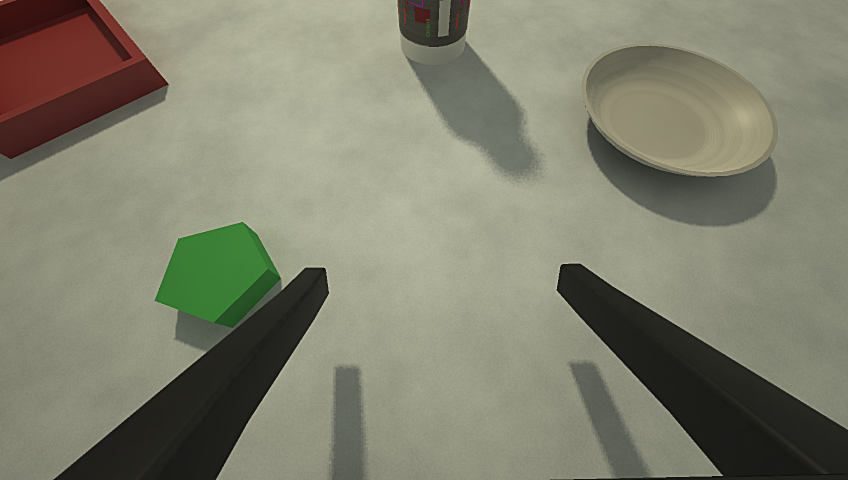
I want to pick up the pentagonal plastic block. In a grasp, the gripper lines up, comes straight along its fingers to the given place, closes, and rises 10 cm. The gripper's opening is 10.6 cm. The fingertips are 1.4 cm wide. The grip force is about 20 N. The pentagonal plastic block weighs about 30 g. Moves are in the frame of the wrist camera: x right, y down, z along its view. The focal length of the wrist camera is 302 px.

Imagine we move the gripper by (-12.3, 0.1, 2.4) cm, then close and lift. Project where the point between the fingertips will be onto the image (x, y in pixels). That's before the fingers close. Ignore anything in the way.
(212, 276)

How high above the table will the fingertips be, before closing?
1.1 cm

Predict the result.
It's held firmly, and lifts cleanly.
